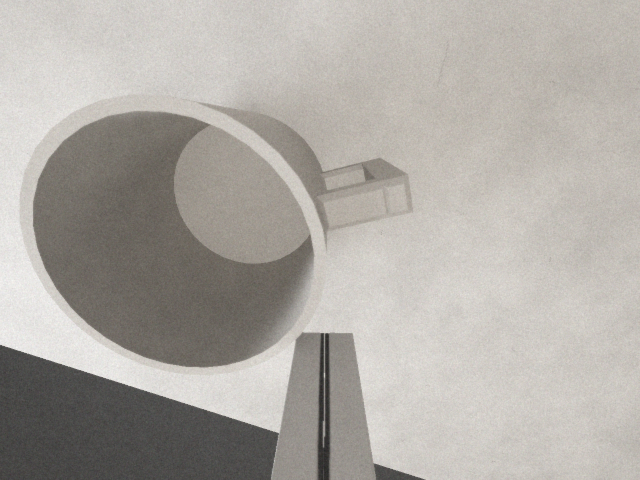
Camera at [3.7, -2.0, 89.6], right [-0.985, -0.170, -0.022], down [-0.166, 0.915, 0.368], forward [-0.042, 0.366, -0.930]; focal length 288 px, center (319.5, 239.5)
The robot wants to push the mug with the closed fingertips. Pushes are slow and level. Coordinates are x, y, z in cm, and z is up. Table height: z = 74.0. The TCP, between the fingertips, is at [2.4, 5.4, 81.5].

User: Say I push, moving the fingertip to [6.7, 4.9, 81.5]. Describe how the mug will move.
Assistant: It slides, and turns clockwise by about 35° (seen from above).

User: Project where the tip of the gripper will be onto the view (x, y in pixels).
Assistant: [204, 323]

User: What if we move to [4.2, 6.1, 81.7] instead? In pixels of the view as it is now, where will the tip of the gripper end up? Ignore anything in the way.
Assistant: [272, 362]
